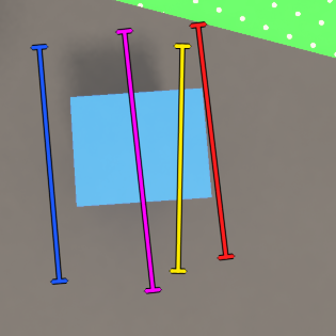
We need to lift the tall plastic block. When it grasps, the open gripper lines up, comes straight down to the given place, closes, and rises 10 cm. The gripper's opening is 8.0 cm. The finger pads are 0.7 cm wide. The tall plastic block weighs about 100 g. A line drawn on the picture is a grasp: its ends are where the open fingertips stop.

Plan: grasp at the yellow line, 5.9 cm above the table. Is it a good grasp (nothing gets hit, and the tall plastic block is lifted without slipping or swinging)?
Yes
